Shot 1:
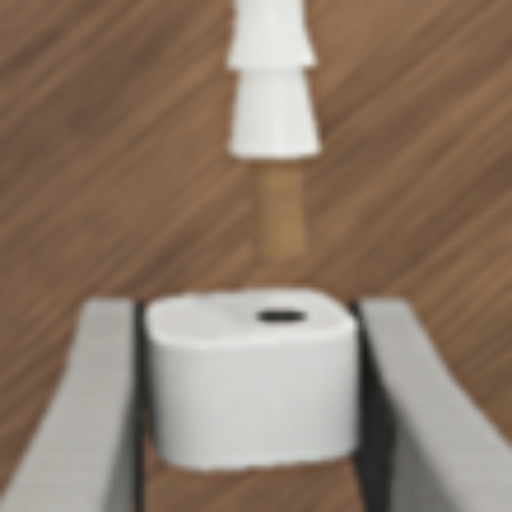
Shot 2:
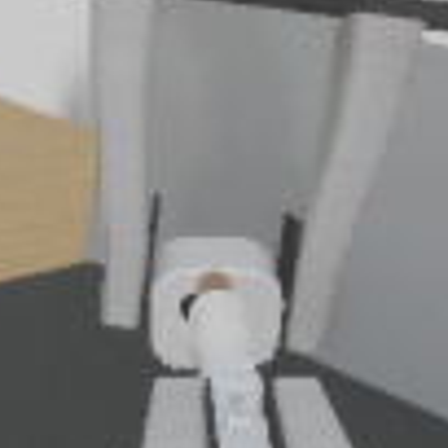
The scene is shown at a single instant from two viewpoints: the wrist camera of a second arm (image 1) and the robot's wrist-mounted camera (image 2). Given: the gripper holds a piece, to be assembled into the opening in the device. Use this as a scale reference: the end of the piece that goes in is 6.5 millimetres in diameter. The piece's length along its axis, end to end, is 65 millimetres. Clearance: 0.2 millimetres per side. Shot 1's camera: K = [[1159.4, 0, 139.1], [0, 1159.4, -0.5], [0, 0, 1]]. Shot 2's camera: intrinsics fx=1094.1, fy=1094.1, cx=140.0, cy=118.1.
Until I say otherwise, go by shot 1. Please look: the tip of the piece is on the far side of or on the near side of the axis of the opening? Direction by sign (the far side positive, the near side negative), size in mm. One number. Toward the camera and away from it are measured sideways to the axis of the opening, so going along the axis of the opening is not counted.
-11
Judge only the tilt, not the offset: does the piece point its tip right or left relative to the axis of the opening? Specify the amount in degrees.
0°
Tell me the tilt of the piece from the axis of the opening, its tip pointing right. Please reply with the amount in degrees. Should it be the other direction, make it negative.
0
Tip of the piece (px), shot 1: (278, 253)
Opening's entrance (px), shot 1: (281, 316)
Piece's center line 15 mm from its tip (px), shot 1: (273, 132)
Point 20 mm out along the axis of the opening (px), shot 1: (275, 166)
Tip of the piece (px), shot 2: (213, 285)
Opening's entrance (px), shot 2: (196, 308)
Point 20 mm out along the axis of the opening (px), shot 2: (201, 358)
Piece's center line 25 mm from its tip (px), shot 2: (223, 351)
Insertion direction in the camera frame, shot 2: [0.00, -0.31, 0.95]
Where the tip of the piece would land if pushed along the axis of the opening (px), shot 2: (210, 260)
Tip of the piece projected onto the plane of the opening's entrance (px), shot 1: (281, 340)
